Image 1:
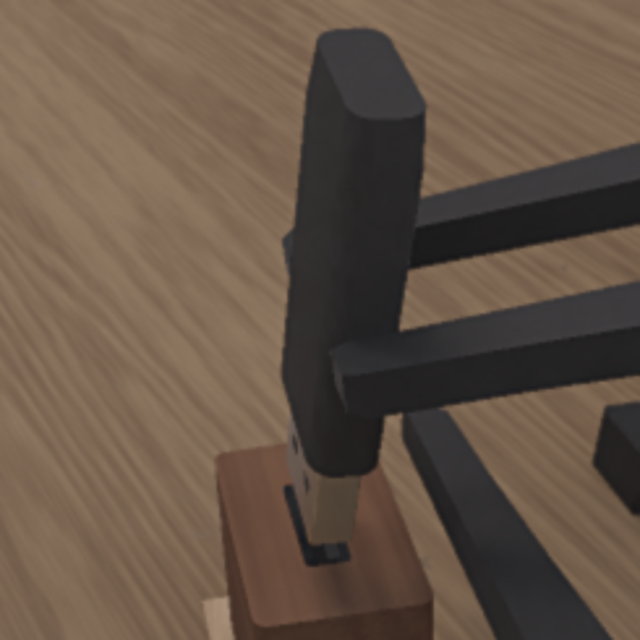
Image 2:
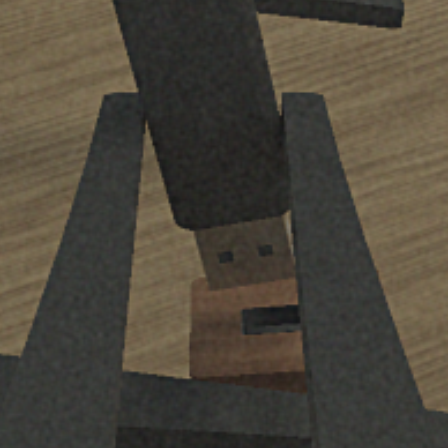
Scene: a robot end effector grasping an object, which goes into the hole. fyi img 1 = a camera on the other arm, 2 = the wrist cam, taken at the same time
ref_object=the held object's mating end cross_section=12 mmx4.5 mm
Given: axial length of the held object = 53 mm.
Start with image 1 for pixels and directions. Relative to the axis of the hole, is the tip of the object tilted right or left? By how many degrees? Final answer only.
7 deg left
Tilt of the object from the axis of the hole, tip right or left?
left
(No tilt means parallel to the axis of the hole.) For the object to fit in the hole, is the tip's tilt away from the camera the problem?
Yes
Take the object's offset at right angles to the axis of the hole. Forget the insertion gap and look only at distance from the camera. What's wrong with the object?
Too close to the camera.
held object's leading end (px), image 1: (317, 498)
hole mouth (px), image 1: (315, 521)
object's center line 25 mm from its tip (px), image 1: (338, 323)
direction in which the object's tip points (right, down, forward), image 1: [0.02, 0.83, 0.55]
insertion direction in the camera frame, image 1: [0.13, 0.88, 0.45]
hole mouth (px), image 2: (287, 318)
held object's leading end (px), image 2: (253, 273)
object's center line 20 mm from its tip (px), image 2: (223, 157)
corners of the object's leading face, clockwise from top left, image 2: (208, 267), (296, 253), (298, 278), (209, 293)
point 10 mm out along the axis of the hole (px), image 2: (282, 257)
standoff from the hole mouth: 7.5 mm
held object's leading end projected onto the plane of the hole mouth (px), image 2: (257, 318)
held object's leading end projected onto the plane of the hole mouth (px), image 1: (320, 549)
